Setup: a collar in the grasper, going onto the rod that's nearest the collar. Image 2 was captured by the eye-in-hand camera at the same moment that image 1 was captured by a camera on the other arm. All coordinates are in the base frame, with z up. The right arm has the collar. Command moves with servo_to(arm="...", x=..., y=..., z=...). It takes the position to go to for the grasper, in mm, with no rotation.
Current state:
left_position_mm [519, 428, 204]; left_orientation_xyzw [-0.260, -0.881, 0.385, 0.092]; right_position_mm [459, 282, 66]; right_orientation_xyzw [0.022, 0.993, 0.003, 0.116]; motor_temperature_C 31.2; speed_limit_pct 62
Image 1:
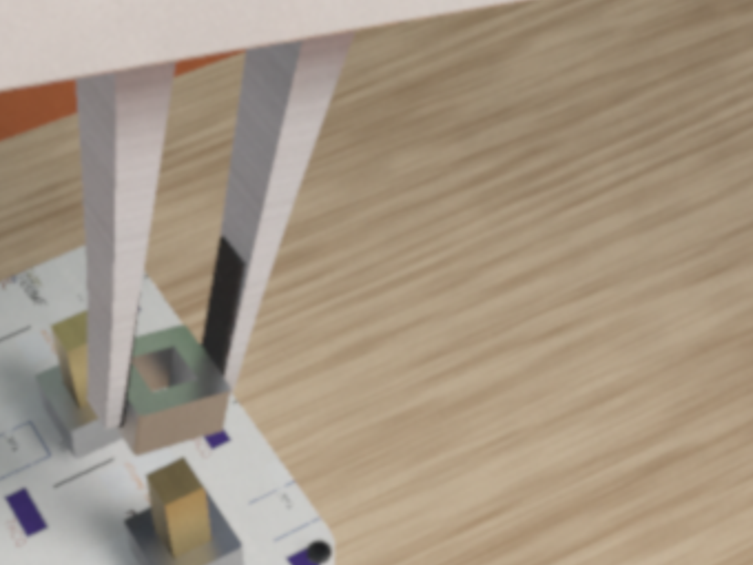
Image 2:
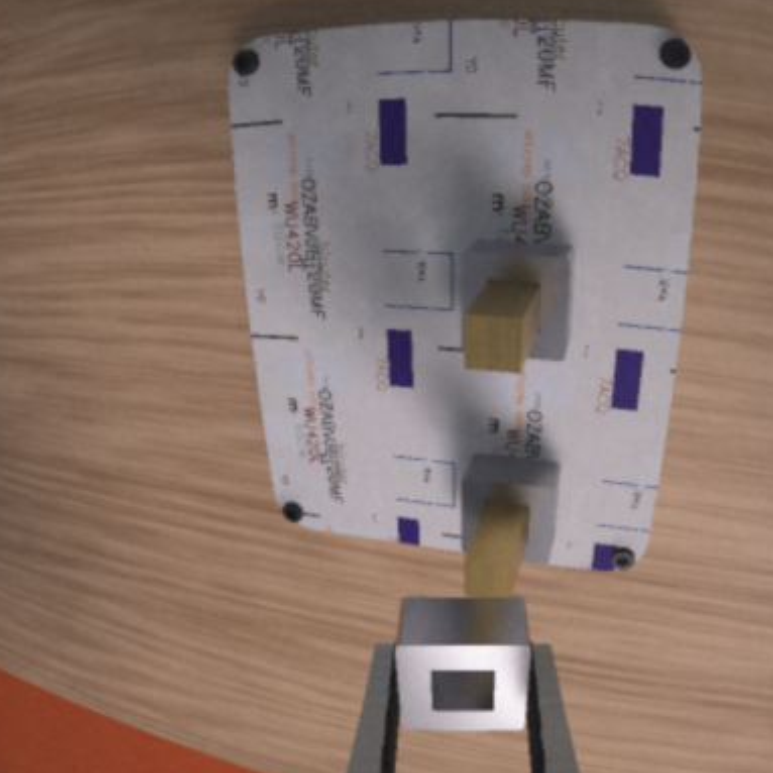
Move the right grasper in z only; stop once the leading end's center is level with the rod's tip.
servo_to(arm="right", x=459, y=282, z=45)
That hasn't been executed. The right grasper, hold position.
servo_to(arm="right", x=459, y=282, z=66)
